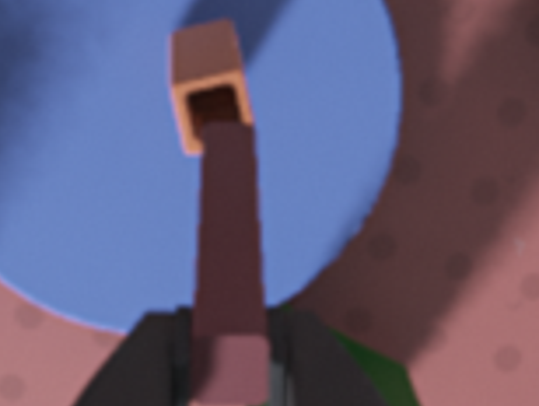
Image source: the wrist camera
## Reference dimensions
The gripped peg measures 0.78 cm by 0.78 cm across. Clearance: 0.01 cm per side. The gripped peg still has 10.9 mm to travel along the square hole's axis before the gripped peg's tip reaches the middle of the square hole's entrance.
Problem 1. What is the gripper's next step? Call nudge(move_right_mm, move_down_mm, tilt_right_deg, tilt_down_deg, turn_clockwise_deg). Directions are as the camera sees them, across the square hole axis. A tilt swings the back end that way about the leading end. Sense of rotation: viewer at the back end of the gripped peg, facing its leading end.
nudge(-1.8, -3.0, 2, -4, -12)

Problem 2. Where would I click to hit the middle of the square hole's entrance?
[214, 112]

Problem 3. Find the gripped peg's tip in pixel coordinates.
[229, 149]

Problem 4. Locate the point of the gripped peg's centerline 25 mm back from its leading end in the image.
[229, 208]

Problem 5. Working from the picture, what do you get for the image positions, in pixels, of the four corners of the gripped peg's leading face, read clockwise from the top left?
[201, 122], [256, 122], [256, 175], [202, 175]

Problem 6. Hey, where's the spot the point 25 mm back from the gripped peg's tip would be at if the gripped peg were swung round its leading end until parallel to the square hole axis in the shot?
[236, 194]

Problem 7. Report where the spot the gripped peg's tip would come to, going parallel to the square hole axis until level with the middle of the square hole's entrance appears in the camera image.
[226, 132]
